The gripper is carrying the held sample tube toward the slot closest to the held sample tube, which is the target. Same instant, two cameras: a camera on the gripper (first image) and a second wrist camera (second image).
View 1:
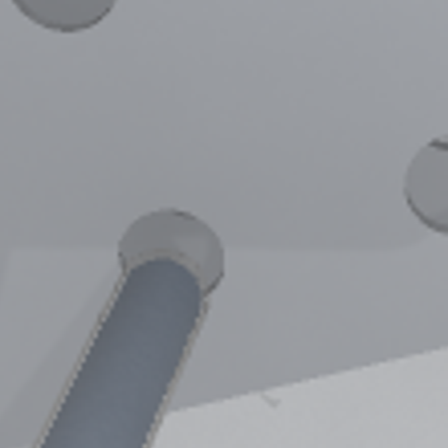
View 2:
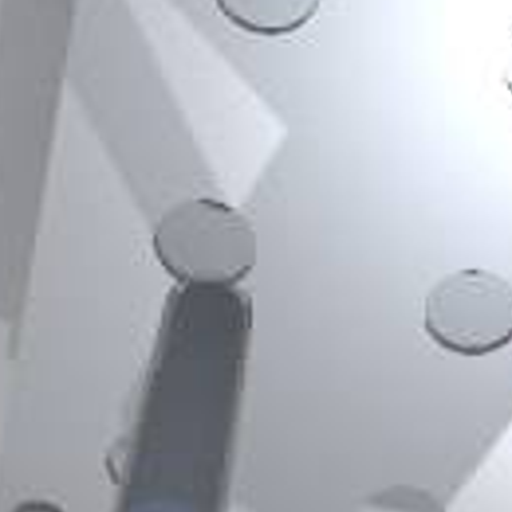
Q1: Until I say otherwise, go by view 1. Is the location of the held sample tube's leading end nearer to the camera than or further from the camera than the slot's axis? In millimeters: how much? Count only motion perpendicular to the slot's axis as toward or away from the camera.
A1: 2.4 mm nearer
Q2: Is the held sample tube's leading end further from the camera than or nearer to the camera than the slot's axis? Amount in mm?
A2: 2.4 mm nearer
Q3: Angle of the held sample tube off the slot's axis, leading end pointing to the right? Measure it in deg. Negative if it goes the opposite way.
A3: 5.4
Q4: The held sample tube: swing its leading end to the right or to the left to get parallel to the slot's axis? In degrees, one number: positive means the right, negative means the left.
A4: -5.4
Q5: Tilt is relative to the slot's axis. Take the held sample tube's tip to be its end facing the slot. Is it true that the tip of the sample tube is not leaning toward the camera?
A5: No
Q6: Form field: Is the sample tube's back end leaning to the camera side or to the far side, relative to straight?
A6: The back end leans 1.8° to the far side.
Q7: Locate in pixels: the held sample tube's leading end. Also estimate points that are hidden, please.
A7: (167, 286)
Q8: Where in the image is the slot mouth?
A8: (171, 258)
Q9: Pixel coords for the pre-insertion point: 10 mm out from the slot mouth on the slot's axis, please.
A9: (158, 311)
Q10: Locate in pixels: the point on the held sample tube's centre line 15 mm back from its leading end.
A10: (126, 375)
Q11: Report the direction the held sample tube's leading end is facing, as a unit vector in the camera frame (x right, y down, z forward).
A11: [0.15, -0.59, 0.79]
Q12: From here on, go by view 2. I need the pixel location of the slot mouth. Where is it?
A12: (205, 245)
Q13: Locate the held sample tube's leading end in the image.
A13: (209, 308)
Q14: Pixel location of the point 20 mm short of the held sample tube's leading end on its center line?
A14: (191, 403)
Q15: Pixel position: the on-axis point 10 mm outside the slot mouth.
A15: (191, 292)
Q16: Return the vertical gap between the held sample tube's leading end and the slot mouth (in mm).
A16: 9.5
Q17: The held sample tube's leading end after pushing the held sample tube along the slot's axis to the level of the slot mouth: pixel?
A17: (221, 262)
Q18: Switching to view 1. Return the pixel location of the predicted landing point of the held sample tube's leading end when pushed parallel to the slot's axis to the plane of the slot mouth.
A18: (179, 237)
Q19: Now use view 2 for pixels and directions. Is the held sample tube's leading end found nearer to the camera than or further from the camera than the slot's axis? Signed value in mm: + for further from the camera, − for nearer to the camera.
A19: 1.4
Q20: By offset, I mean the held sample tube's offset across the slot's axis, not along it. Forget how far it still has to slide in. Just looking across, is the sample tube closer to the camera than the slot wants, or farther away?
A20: farther away
